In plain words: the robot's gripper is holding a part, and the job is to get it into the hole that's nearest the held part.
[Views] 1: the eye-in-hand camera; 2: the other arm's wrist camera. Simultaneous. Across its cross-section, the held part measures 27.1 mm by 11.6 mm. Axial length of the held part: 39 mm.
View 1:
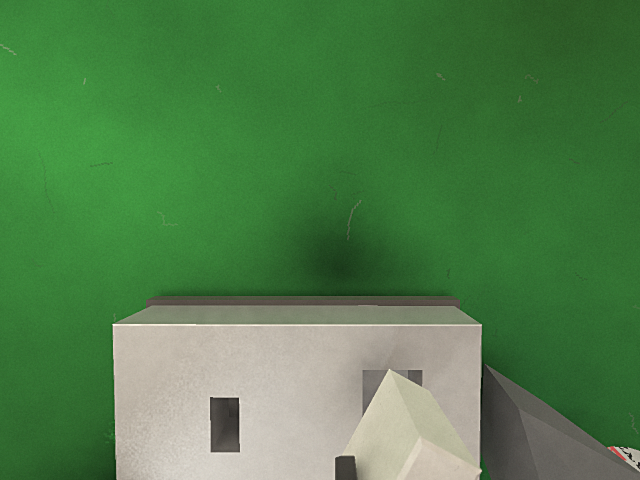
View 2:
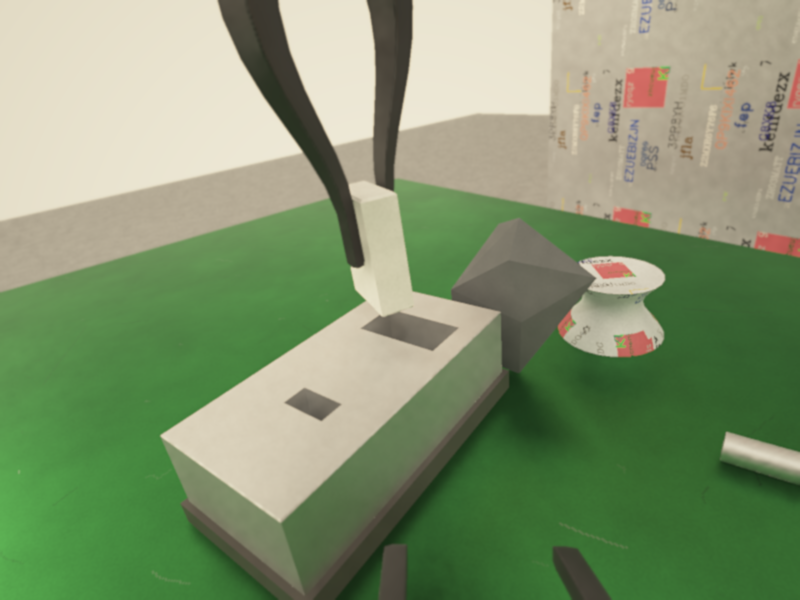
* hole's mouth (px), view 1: (392, 426)
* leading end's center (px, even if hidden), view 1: (383, 425)
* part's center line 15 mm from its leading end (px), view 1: (391, 454)
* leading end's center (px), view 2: (383, 299)
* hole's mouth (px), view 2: (408, 328)
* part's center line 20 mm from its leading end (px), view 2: (373, 245)
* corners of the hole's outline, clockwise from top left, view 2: (359, 328), (388, 308), (459, 327), (432, 351)
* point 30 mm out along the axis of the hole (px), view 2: (399, 250)
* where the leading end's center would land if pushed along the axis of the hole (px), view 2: (387, 329)
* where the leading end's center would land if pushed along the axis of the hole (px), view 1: (377, 404)
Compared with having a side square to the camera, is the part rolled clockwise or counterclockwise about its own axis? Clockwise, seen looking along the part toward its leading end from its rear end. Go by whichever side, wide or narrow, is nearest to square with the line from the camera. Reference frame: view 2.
counterclockwise
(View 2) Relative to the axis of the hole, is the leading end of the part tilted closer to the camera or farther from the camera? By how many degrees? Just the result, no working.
2 degrees closer
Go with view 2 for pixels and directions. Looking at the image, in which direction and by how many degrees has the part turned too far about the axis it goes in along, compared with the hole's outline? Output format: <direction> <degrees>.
clockwise 29
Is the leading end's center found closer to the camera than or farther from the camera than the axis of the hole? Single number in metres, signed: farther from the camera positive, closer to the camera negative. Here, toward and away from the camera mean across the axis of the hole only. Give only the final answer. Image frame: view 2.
0.0010
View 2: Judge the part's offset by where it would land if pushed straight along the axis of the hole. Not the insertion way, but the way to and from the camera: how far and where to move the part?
1.0 mm closer to the camera
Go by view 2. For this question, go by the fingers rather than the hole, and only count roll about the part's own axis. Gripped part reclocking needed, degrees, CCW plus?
+29°
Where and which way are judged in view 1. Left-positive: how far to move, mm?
-2.3 mm
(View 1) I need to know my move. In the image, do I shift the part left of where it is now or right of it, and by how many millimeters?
Right of it, 2.3 mm
